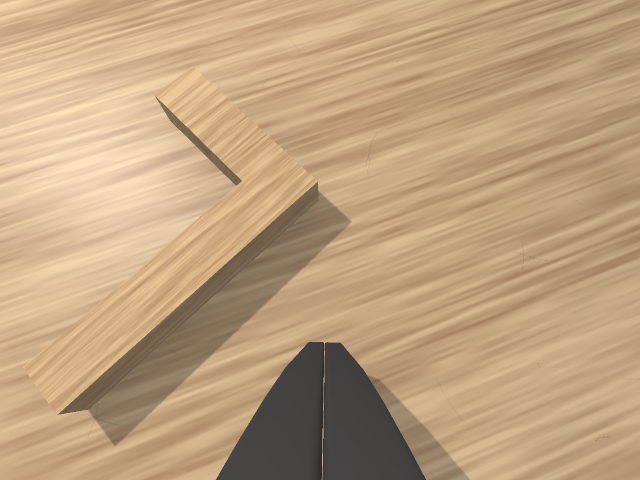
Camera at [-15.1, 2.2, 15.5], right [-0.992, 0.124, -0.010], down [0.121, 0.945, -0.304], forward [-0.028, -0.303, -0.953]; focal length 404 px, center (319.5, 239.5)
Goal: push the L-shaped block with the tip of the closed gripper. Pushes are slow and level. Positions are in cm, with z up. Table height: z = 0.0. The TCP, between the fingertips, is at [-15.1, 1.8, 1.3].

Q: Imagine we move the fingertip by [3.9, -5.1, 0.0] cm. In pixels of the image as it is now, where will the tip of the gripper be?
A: [202, 229]

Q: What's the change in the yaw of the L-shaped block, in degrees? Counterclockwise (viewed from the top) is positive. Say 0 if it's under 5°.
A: 0

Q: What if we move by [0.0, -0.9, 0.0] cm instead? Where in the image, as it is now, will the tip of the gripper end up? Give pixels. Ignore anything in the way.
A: [321, 330]
